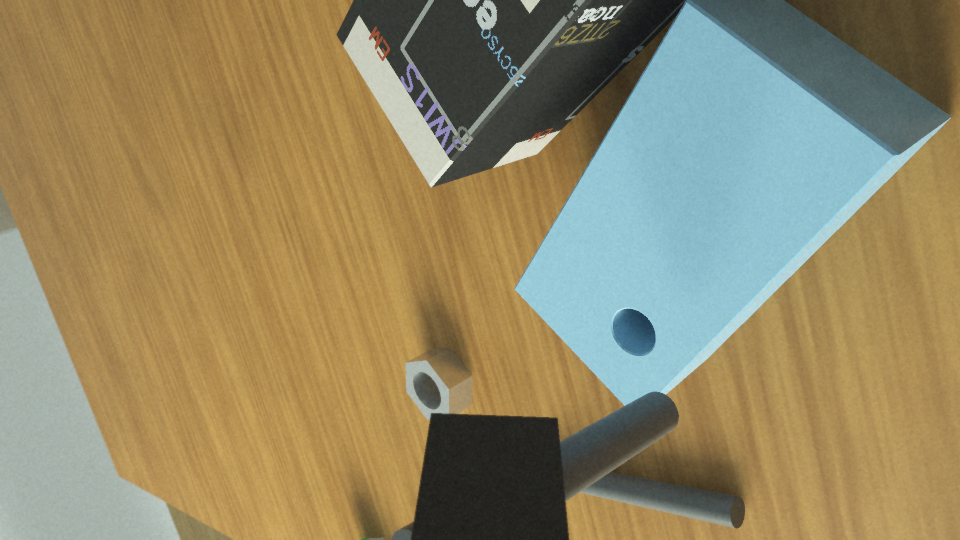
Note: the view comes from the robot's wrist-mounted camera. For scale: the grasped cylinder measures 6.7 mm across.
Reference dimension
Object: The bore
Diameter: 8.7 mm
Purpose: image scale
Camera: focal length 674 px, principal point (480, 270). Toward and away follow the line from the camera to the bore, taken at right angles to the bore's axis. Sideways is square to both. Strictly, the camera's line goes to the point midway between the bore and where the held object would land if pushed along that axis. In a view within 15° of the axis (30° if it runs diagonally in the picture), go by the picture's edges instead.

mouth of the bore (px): (632, 332)
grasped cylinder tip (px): (658, 412)
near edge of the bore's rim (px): (647, 319)
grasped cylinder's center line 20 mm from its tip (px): (587, 455)
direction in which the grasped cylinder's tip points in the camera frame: [0.67, -0.14, 0.73]
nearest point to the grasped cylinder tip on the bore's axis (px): (593, 359)
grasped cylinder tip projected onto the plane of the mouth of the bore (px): (695, 380)
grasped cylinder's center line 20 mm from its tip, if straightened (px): (584, 478)
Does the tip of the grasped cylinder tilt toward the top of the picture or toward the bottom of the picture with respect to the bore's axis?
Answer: down
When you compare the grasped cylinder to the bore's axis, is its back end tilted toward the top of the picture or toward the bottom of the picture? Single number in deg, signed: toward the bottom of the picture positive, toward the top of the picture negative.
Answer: -6
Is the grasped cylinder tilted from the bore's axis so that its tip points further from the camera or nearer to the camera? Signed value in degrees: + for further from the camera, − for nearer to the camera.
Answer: 9
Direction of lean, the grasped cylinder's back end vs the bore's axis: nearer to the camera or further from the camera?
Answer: nearer
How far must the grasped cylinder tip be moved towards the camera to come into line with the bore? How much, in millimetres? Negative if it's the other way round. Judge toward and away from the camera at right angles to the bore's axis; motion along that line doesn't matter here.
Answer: -4
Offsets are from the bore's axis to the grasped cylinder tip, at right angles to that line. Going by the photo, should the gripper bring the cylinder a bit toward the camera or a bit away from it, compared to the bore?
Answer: A bit away from the camera, 4 mm.
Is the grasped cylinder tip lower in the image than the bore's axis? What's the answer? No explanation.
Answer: yes
